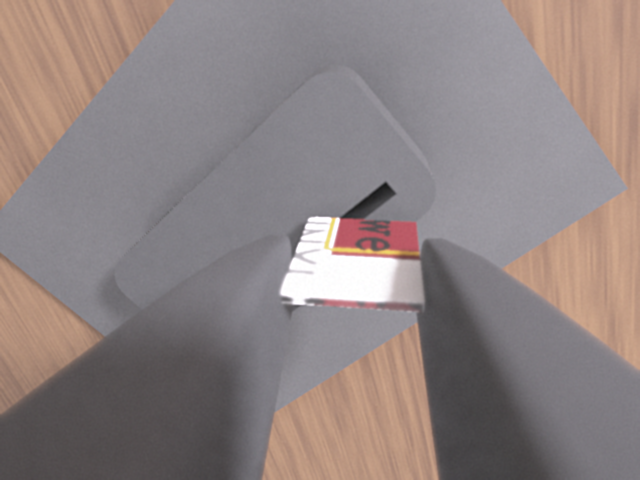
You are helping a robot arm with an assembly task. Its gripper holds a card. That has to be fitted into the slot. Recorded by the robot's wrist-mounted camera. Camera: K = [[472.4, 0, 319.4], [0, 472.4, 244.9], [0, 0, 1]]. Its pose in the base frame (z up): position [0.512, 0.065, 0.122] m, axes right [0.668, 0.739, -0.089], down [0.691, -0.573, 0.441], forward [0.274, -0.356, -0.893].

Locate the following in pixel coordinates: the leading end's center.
(362, 223)

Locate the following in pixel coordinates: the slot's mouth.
(347, 221)

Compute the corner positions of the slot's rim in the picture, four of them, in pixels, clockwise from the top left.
(301, 247), (385, 180), (396, 193), (312, 258)

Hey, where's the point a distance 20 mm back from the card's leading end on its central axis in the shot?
(355, 267)

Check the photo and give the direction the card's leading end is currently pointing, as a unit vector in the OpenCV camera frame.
[0.14, -0.46, 0.88]

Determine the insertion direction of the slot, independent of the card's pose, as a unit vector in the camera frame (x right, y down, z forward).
[0.09, -0.44, 0.89]

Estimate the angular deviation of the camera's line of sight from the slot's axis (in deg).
23

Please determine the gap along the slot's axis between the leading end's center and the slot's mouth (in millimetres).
3.0

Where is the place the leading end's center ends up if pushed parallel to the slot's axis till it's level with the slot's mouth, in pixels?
(362, 218)

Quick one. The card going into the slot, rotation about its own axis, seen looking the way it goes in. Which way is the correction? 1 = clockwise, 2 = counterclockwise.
2

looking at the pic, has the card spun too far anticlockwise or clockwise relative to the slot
clockwise

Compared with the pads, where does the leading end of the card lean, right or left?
Right

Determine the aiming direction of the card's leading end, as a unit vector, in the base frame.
[0.02, 0.05, -1.00]

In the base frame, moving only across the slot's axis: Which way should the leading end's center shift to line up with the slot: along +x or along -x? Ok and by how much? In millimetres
1.6 mm -x

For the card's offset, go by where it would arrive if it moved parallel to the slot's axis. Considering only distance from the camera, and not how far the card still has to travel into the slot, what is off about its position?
It is too close to the camera

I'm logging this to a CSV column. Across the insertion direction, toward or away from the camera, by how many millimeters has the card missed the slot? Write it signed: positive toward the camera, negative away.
1.0

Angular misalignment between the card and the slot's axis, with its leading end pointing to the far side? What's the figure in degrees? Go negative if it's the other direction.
-1

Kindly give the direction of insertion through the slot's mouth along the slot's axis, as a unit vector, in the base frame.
[0.00, 0.00, -1.00]

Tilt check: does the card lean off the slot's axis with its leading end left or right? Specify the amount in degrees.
3 degrees right

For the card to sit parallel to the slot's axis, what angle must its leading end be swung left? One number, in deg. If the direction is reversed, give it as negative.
3
